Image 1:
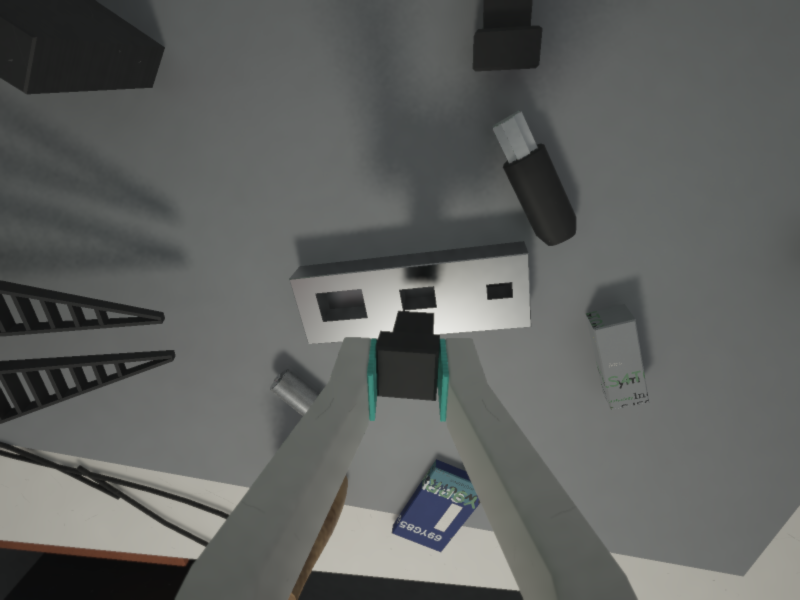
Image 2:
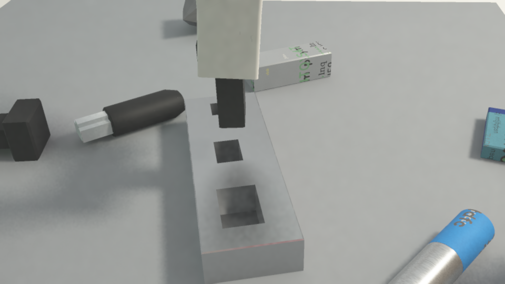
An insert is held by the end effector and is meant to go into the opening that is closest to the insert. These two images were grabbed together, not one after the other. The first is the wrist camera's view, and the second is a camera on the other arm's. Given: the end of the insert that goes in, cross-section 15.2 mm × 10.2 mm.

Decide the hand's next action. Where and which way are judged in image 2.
Turn the insert 9.4 degrees counterclockwise, as seen from its back end. Shift the insert 2.9 mm left. Then push it straight in.
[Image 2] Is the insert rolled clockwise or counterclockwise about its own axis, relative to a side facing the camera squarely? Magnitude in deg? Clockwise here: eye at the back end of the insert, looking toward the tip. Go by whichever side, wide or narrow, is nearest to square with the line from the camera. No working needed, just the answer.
4.1 degrees clockwise
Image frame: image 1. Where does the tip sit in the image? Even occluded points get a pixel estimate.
(416, 321)
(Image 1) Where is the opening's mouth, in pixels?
(418, 298)
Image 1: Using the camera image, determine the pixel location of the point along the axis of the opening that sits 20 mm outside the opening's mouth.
(413, 320)
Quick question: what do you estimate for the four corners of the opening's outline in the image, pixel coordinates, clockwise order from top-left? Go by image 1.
(398, 289), (434, 286), (437, 307), (402, 310)
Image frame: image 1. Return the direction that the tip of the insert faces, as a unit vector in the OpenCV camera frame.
[0.12, -0.46, 0.88]
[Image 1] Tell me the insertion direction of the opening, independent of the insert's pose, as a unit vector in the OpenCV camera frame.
[0.12, -0.46, 0.88]
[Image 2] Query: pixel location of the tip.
(233, 119)
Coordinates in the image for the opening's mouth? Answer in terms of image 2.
(227, 150)
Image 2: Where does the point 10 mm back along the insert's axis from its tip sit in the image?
(231, 97)
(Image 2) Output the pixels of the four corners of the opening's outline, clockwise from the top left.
(213, 142), (238, 139), (243, 160), (217, 163)
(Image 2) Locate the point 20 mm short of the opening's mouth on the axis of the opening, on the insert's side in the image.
(225, 110)
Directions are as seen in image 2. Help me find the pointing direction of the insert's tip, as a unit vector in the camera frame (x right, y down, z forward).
[0.04, 0.83, 0.56]
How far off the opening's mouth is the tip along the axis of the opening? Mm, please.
15.3 mm
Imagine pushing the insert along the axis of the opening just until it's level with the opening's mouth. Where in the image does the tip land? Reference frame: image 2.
(234, 150)
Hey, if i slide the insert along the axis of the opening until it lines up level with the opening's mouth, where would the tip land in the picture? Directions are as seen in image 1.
(419, 304)
